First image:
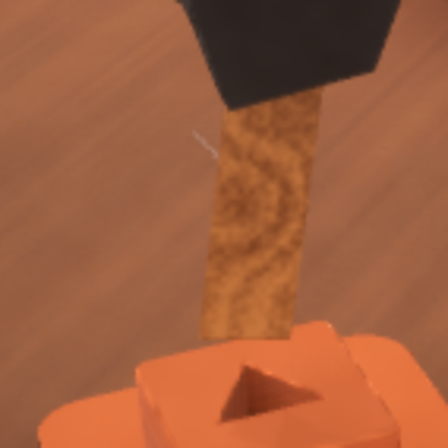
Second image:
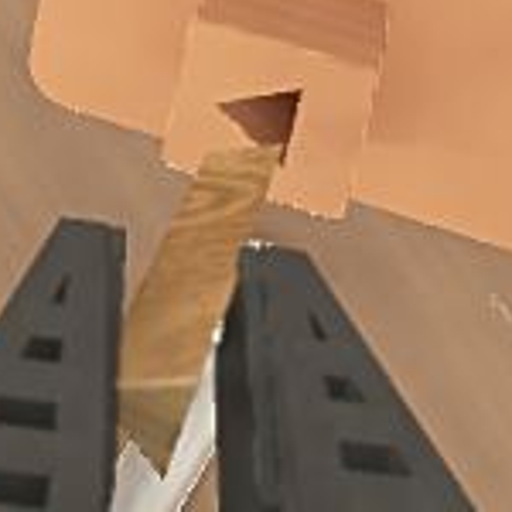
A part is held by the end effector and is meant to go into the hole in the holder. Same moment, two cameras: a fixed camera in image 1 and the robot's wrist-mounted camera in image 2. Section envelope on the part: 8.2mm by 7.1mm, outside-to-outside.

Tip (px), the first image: [239, 329]
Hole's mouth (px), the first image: [262, 393]
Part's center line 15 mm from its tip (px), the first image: [258, 171]
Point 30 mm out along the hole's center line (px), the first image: [230, 86]
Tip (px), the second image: [250, 169]
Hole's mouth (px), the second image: [266, 121]
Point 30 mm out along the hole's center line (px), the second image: [206, 311]
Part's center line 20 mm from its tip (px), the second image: [215, 255]
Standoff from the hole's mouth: 6.9 mm
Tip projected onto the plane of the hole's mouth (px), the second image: [262, 131]
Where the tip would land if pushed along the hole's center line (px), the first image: [246, 396]
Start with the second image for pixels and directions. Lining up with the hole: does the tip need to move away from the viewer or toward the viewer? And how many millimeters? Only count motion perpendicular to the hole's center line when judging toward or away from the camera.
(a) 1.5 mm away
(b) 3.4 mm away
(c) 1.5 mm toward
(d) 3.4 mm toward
c
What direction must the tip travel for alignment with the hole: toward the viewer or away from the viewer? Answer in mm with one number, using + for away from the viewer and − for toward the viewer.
-1.5
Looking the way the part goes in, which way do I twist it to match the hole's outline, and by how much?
Counterclockwise, 5°
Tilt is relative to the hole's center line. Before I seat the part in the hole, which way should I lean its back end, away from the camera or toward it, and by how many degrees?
Away from the camera, by 12 degrees.
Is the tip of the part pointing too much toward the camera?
No
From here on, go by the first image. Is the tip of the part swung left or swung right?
It's swung left.
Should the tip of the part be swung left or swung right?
It should be swung right.
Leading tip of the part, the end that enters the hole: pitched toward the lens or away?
Toward the lens
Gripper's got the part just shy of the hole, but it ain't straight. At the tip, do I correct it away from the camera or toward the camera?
Away
